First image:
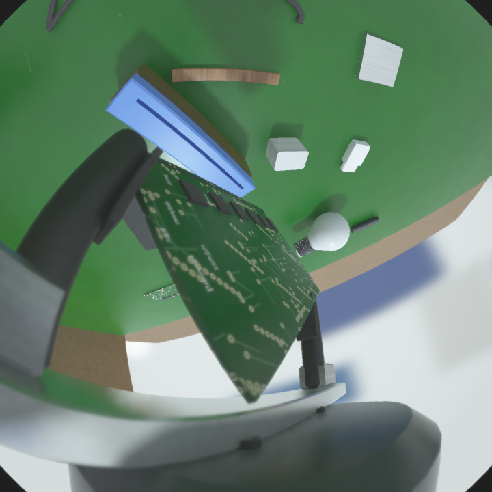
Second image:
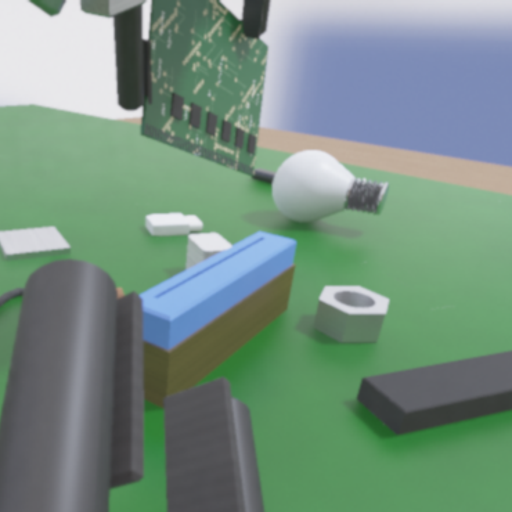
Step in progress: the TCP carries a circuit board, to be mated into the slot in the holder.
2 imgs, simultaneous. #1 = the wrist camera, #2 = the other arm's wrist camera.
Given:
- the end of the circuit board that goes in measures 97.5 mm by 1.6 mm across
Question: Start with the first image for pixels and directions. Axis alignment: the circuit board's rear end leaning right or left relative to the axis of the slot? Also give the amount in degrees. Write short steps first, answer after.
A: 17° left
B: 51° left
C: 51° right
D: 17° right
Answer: Leading end at [221, 189]
50 mm back along its center line: [290, 290]
If it were straight, that would be at [253, 303]
The difference has a component of 43.2 px right
At about 2.98 px/mm, that's 43.2 / 2.98 = 14.5 mm
Its rear end leans asin(14.5 / 50) = 17° that way, so its leading end points left
Answer: D
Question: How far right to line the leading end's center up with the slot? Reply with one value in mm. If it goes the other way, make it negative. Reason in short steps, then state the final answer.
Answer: Leading end at [221, 189], slot at [199, 150]
Gap along the axis ≈ 46.1 mm
Pushed straight in, it lands at [208, 138]
Its miss has a component of 11.1 px right
Scale that way ≈ 1.68 px/mm
Offset = 11.1 / 1.68 = 6.6 mm
Answer: -6.6
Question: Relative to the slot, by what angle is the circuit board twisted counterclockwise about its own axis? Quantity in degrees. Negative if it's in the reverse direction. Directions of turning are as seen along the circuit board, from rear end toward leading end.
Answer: 1
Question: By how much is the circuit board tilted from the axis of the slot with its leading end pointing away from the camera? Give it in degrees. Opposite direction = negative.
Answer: -11
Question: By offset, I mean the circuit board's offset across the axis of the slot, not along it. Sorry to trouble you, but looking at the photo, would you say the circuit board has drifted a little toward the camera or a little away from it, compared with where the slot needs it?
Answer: toward
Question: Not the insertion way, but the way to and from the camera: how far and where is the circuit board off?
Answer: 6.7 mm too close to the camera
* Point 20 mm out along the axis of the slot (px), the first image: [202, 168]
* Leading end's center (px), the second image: [206, 159]
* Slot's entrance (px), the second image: [216, 263]
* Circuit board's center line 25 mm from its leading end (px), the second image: [212, 97]
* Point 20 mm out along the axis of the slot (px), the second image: [221, 221]
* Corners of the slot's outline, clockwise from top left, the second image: [156, 294], [260, 238], [263, 238], [160, 296]
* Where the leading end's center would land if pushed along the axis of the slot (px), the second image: [197, 259]
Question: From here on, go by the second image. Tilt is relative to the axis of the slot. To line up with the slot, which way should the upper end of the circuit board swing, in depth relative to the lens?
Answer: Toward the lens
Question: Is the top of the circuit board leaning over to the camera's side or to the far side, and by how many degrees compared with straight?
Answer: To the far side, 20 degrees.
